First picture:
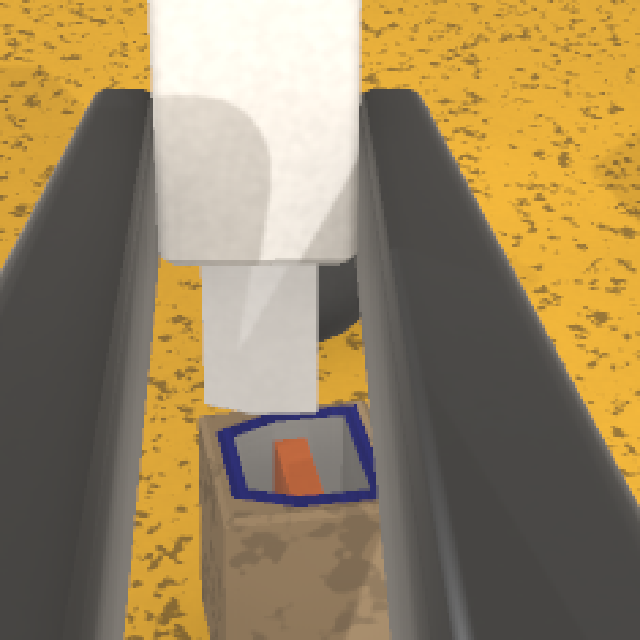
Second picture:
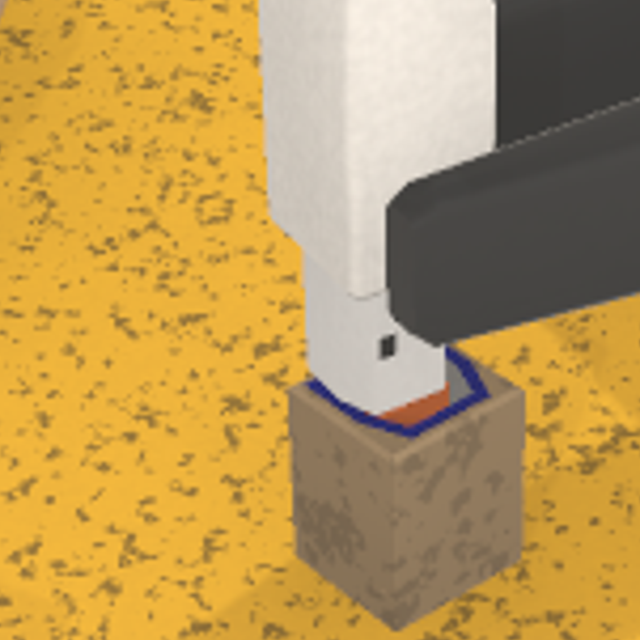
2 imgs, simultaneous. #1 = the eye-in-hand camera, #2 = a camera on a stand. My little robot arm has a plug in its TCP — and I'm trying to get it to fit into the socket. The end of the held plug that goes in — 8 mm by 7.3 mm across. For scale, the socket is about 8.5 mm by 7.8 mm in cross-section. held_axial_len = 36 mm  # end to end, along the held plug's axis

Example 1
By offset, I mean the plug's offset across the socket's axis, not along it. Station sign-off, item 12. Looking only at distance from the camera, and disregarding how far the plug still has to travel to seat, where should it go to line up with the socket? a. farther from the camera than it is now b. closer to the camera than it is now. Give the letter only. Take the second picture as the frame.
a
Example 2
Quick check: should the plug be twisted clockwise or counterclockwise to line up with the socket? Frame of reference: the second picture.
counterclockwise
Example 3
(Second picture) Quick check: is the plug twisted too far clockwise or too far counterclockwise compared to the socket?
clockwise
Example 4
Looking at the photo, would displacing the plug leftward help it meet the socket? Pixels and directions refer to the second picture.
No
